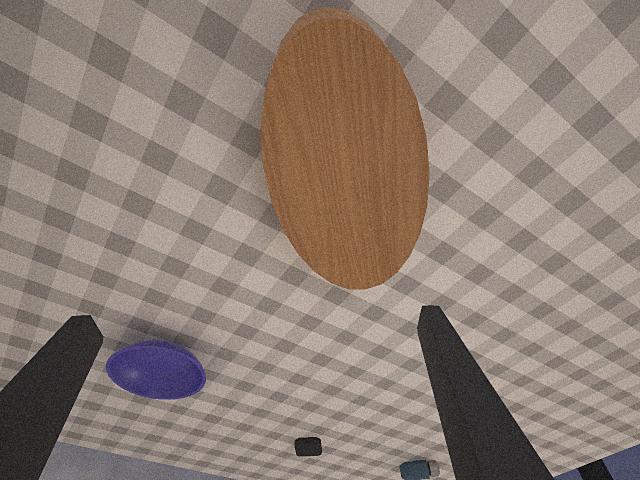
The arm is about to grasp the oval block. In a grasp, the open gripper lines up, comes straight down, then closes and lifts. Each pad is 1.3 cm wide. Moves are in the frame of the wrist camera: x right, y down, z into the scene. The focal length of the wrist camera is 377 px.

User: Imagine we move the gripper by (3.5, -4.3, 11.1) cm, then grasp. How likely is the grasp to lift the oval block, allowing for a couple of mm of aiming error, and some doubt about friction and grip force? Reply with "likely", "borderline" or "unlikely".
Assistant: likely

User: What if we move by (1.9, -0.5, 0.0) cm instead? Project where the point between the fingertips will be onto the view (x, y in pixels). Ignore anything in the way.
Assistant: (319, 304)

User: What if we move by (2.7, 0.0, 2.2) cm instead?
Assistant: (340, 308)
